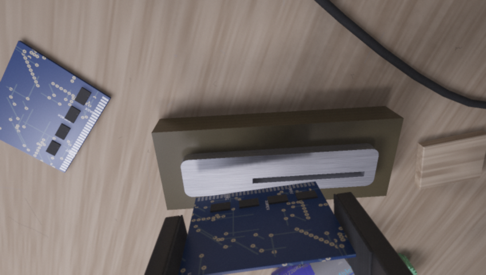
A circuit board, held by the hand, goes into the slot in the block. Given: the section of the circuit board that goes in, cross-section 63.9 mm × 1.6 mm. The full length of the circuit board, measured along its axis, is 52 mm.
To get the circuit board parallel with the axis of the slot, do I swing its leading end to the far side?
no
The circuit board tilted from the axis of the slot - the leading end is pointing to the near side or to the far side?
far side
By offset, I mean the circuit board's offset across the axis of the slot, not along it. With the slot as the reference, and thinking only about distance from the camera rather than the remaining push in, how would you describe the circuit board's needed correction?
Further from the camera
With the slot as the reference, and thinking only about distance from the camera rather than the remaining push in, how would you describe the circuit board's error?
Closer to the camera than the target
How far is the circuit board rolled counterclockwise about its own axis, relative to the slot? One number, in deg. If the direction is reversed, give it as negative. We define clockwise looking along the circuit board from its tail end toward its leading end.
5
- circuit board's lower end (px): (255,190)
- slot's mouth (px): (308,177)
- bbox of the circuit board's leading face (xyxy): [198, 181, 313, 199]
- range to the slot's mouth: 16.9 cm
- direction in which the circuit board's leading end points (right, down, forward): [-0.03, -0.34, 0.94]
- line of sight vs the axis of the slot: 37 deg
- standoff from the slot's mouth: 14.1 mm
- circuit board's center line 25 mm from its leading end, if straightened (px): (260,224)
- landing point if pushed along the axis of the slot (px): (253,175)
